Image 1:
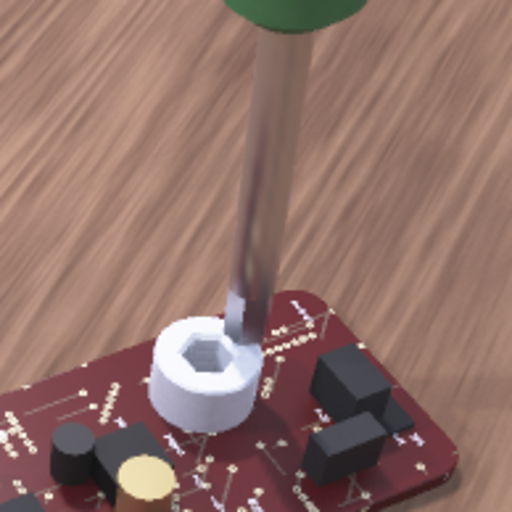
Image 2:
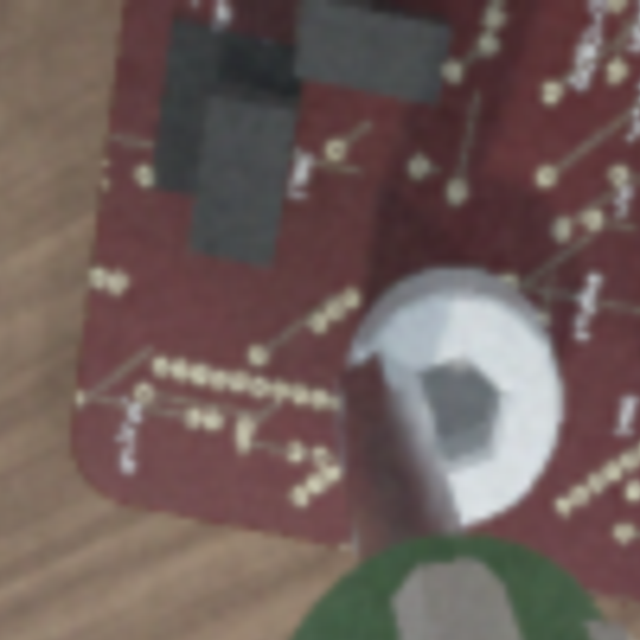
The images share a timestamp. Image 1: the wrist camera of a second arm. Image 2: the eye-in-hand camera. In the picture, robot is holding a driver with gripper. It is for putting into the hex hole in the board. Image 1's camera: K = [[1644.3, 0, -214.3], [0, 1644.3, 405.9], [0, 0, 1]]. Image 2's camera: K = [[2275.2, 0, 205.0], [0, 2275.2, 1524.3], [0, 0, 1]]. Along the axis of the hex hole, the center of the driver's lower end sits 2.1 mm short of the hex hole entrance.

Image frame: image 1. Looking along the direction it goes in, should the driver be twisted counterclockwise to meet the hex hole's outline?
No.
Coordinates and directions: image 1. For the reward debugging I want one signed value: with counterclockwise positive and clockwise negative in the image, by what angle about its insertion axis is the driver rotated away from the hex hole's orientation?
10°
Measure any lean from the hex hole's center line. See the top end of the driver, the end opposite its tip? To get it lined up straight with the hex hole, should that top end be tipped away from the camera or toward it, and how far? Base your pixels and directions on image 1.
Away from the camera, 2 degrees.
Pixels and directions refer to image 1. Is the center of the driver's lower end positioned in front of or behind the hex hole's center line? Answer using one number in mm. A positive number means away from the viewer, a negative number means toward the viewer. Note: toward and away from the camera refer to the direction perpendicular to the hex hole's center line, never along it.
3.3
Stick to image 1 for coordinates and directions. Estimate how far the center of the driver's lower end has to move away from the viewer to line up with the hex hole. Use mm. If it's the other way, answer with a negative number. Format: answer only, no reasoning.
-3.3
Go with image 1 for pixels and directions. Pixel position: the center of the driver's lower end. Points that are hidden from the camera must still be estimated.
(245, 332)
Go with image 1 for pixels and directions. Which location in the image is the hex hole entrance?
(208, 353)
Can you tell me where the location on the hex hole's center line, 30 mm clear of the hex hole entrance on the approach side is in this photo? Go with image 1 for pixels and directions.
(239, 196)
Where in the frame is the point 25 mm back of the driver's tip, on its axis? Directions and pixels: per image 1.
(263, 204)
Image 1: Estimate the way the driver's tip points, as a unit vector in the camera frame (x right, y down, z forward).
[0.12, 0.64, 0.76]
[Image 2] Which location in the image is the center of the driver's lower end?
(376, 399)
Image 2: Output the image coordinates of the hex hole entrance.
(451, 413)
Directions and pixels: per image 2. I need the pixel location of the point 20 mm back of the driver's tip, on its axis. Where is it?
(395, 482)
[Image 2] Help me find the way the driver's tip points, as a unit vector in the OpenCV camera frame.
[0.00, -0.64, 0.77]
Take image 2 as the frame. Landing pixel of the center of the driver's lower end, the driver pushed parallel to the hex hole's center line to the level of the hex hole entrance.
(376, 391)
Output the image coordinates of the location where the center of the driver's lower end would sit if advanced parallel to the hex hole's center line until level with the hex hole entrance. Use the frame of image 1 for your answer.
(243, 342)
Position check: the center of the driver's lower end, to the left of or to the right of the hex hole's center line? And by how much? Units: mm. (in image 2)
5.3 mm left
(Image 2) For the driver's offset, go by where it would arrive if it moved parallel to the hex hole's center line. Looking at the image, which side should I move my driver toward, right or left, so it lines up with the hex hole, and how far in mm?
Right, 5.3 mm
